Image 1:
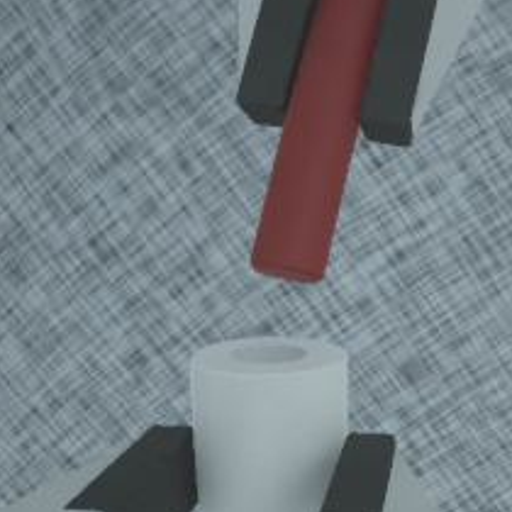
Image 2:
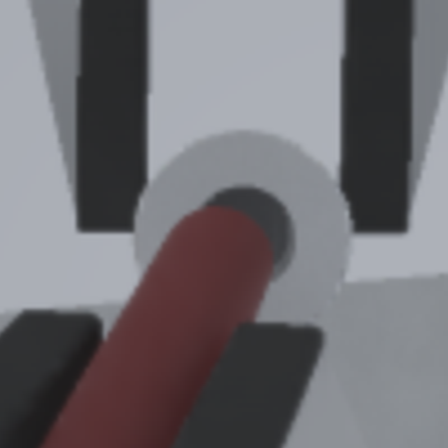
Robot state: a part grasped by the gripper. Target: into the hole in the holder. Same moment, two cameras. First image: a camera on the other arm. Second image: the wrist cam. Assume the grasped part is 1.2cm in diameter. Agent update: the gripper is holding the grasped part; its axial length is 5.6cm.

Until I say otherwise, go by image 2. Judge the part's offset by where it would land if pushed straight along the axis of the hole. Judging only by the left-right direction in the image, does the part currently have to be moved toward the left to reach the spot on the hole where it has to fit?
No
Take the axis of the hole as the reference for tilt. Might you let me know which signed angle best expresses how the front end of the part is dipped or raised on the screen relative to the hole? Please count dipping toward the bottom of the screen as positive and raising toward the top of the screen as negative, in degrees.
-18°
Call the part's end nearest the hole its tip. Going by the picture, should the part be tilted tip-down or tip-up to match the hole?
tip-down
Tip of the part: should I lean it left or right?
Left.
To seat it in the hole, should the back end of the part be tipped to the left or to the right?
right
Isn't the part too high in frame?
No
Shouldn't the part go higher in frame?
Yes
